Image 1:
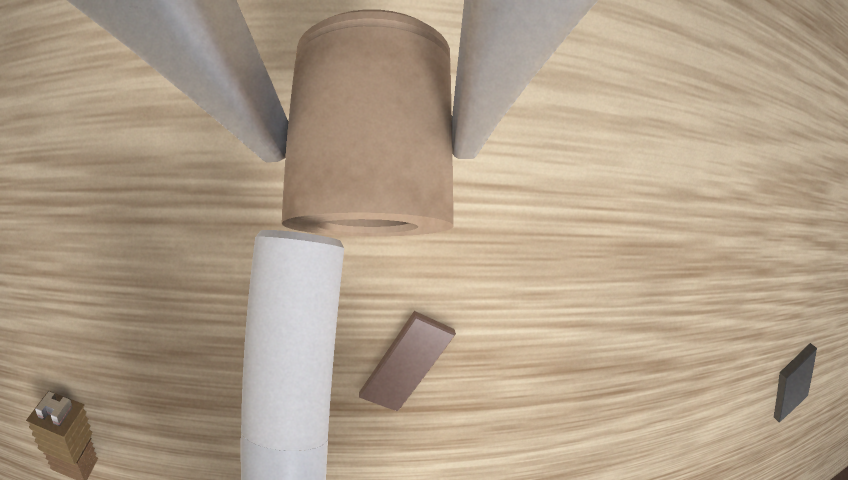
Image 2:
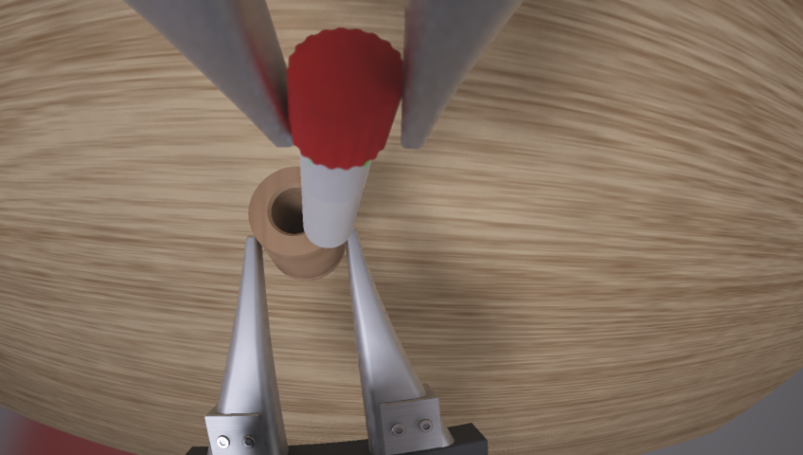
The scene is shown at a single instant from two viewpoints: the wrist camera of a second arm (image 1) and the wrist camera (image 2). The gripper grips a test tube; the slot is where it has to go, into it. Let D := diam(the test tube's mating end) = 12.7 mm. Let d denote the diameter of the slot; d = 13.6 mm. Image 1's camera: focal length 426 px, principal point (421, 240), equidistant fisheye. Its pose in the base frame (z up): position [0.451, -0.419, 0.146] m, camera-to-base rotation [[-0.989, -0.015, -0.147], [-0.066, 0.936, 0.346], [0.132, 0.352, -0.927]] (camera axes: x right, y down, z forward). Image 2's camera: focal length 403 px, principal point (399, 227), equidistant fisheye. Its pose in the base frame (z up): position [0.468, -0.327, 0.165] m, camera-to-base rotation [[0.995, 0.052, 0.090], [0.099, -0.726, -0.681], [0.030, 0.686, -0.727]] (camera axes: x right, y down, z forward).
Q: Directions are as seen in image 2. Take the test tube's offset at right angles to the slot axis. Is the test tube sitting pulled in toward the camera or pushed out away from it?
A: Pulled in toward the camera, 8.0 mm.

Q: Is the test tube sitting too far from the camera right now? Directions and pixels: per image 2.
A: No

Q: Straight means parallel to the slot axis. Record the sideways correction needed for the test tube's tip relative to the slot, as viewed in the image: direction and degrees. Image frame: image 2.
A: Right, 5.5°

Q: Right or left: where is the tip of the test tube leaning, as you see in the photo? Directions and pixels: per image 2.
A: left
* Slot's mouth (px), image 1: (367, 226)
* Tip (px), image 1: (300, 236)
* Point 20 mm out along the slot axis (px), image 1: (367, 358)
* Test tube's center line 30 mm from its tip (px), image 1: (284, 441)
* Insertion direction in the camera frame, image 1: [0.00, -0.99, 0.10]
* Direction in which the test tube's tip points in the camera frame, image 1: [0.10, -0.99, 0.11]
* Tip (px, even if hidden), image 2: (328, 225)
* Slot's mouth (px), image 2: (295, 208)
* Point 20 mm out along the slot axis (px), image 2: (283, 174)
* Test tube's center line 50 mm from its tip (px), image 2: (342, 105)
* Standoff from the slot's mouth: 2.2 mm
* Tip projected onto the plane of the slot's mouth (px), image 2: (328, 228)
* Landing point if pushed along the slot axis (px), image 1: (301, 221)

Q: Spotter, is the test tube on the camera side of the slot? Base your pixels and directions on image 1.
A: Yes

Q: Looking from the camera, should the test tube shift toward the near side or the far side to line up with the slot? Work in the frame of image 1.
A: Far side

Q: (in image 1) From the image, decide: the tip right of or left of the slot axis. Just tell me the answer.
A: Left

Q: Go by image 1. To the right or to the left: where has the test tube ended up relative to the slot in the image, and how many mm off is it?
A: To the left, 9.8 mm
